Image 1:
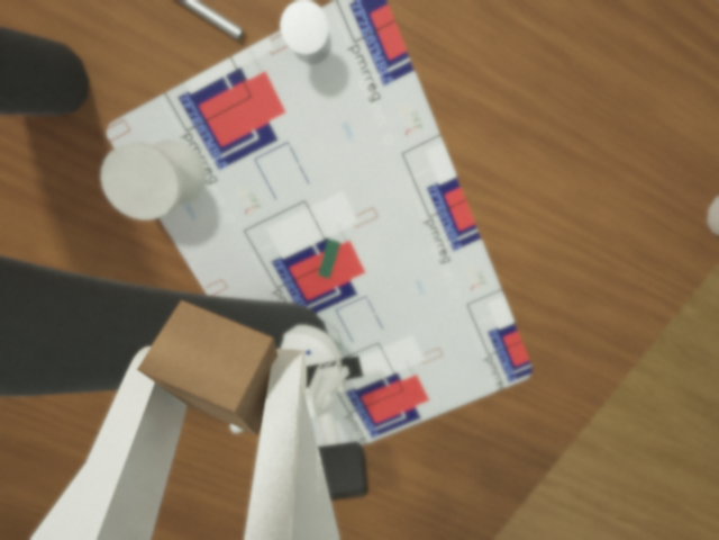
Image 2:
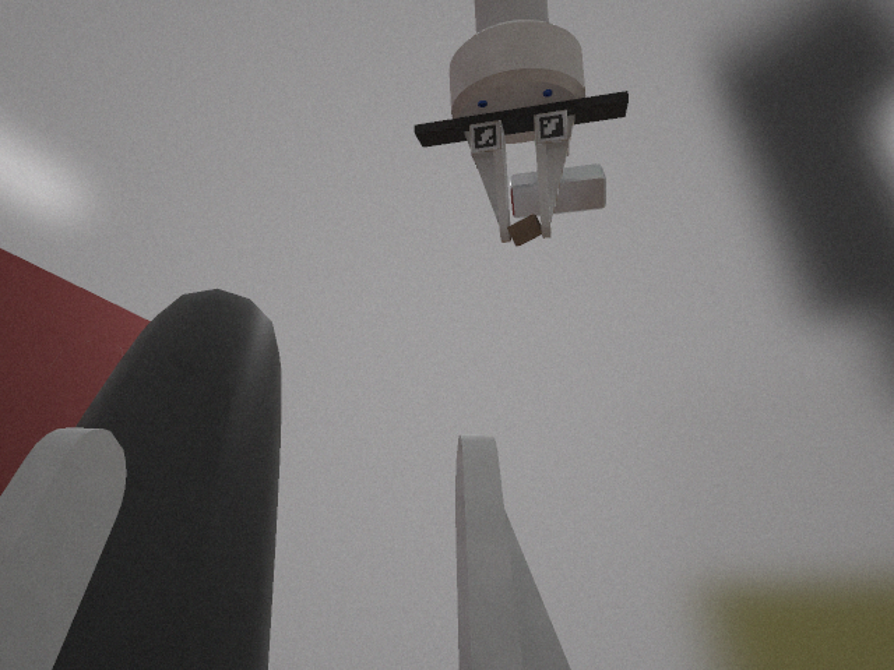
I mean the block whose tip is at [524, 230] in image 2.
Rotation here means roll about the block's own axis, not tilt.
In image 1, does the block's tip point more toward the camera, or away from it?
Away

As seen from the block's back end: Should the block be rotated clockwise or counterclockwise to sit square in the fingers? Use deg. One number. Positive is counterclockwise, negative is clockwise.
21

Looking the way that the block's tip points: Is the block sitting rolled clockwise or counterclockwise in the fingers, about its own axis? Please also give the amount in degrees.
Clockwise, 21°

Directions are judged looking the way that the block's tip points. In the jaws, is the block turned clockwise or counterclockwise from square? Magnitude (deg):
Clockwise, 21°

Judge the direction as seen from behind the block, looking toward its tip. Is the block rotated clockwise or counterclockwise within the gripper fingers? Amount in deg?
Clockwise, 21°
